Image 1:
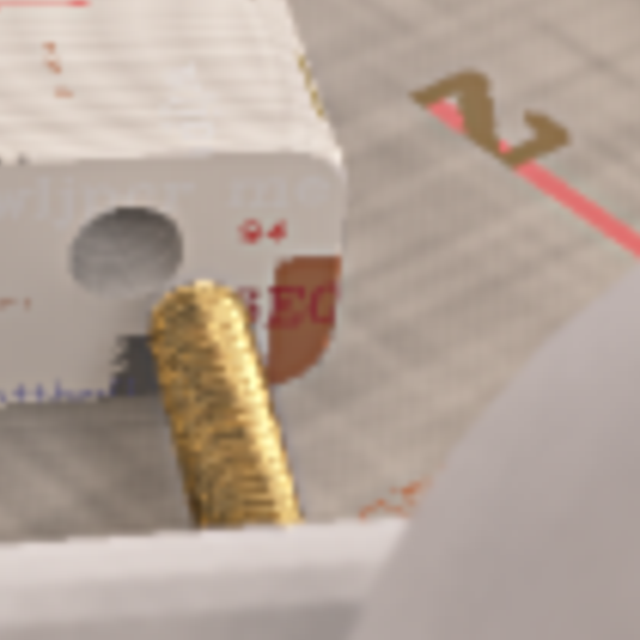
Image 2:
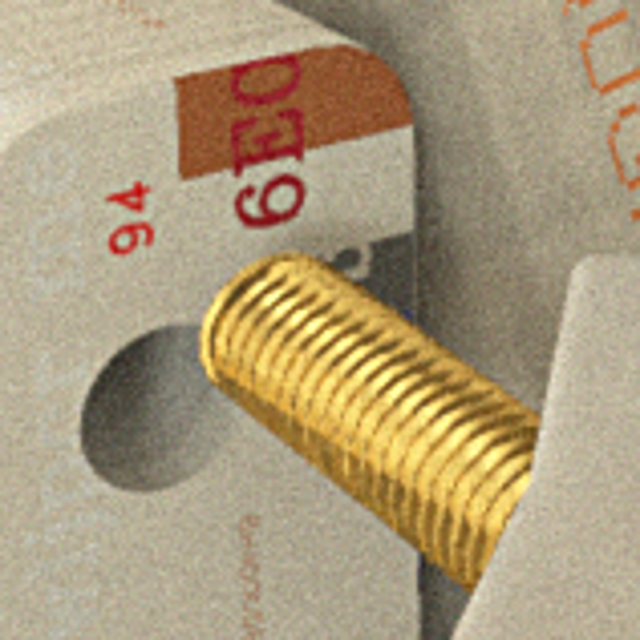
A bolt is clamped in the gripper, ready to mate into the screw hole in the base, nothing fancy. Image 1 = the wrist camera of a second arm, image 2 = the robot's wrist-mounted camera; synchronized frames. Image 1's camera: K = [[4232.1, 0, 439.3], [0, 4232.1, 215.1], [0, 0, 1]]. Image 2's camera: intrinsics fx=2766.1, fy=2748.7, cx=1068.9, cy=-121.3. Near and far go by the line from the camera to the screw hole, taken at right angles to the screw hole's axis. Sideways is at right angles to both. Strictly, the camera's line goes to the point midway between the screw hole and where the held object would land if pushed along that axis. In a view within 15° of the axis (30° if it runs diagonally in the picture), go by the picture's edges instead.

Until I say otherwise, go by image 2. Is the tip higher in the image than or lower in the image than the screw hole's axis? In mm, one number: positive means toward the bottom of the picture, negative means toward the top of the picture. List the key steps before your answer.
Tip at (271, 323), screw hole at (165, 408)
Gap along the axis ≈ 4.1 mm
Pushed straight in, it lands at (231, 296)
Its miss has a component of 129.0 px toward the top of the picture
Scale that way ≈ 21.09 px/mm
Offset = 129.0 / 21.09 = 6.1 mm
Answer: -6.1
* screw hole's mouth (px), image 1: (126, 253)
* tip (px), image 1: (197, 321)
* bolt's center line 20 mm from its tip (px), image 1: (239, 488)
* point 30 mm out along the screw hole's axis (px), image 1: (198, 509)
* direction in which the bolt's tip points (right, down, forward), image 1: [-0.20, -0.59, 0.79]
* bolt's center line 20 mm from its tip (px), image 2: (492, 492)
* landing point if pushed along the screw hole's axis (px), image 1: (188, 288)
